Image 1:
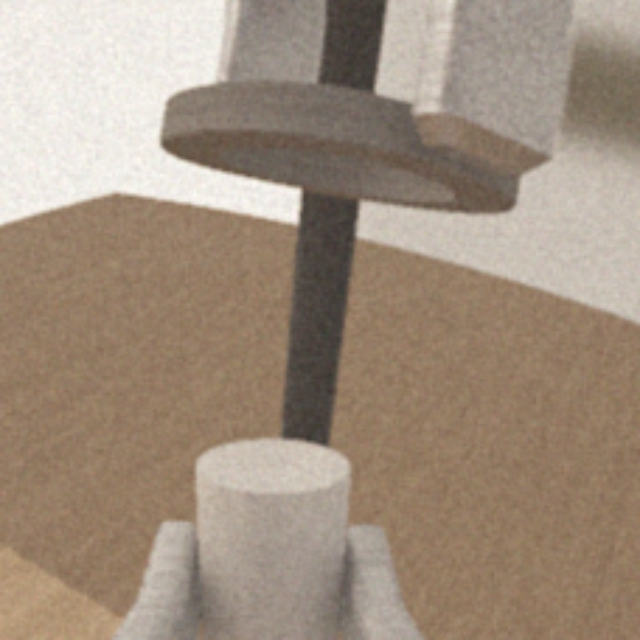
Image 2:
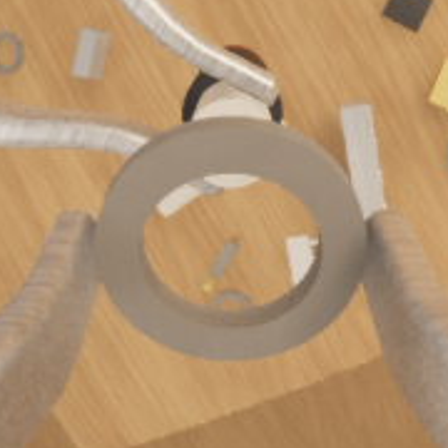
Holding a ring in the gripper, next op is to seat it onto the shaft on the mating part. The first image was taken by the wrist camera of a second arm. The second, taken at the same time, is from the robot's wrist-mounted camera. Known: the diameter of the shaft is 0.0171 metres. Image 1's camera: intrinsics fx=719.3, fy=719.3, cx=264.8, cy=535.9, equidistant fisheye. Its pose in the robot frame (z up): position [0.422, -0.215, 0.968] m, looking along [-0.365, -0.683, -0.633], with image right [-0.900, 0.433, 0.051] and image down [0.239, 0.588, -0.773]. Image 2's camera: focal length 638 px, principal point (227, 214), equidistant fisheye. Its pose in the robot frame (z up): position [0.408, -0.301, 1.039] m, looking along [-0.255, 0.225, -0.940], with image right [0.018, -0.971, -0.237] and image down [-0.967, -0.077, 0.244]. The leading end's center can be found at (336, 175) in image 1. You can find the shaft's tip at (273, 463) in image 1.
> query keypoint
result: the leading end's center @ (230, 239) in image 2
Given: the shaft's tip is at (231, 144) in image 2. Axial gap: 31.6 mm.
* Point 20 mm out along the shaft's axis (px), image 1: (276, 283)
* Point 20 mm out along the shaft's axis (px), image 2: (229, 171)
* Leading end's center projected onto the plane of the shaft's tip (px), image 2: (232, 180)
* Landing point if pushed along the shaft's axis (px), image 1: (326, 454)
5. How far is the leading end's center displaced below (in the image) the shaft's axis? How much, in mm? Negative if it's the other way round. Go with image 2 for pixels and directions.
7.1
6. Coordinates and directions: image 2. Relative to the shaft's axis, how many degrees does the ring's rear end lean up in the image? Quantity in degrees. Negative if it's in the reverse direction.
-10
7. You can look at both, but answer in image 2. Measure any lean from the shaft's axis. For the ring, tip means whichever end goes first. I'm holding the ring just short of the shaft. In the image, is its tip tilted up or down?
Up
